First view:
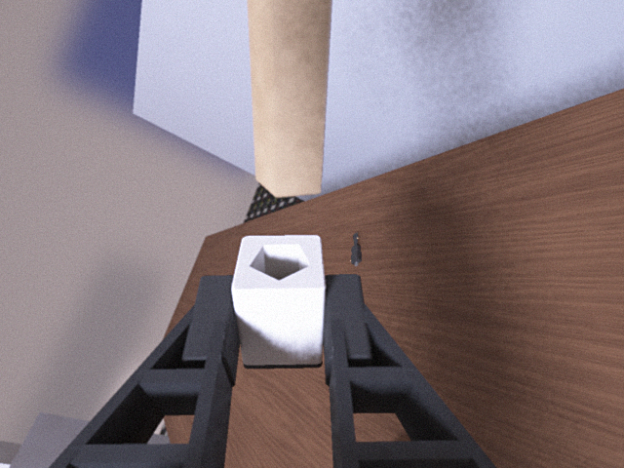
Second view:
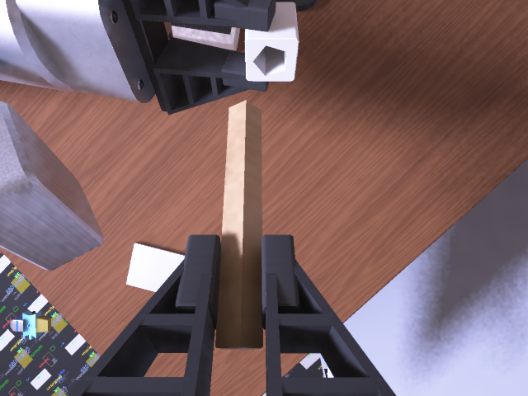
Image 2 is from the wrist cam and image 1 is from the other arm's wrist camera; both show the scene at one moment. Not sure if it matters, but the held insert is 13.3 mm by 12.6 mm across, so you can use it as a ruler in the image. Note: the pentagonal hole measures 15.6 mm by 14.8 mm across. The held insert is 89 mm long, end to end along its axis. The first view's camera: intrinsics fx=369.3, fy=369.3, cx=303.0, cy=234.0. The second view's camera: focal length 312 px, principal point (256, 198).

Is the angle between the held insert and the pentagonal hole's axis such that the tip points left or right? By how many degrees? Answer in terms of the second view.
0.4 degrees left
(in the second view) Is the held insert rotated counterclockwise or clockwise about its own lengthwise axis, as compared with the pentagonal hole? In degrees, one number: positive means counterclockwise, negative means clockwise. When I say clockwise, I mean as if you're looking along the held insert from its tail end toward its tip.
-23.7
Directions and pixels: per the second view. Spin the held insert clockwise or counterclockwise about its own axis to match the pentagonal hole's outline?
counterclockwise
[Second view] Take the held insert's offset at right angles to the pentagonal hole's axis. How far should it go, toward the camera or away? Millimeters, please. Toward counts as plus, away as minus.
+3.8 mm
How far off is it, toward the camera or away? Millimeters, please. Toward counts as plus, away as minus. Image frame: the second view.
-3.8 mm
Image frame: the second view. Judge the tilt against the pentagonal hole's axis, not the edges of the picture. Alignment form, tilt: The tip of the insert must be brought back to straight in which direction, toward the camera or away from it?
The tip must be brought back 1.7° away from the camera.
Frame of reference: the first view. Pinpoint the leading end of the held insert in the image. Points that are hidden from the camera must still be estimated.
(291, 183)
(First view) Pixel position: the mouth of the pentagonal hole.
(280, 259)
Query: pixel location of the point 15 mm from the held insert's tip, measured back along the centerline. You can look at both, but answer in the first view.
(292, 103)
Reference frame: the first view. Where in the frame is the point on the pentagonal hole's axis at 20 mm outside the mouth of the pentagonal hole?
(276, 190)
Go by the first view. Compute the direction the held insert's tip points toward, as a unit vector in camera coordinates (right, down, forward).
[-0.03, 0.83, 0.55]
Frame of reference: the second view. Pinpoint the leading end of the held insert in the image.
(245, 111)
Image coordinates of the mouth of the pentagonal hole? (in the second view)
(271, 61)
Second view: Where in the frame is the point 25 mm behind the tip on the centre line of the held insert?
(243, 161)
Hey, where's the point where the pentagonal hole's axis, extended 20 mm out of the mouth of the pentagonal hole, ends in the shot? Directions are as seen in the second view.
(271, 92)
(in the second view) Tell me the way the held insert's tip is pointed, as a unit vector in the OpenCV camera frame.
[0.00, -0.88, 0.47]
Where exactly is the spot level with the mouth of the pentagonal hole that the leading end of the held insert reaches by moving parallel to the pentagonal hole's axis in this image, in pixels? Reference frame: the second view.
(246, 68)
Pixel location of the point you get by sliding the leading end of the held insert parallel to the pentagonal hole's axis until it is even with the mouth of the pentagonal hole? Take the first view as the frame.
(294, 288)
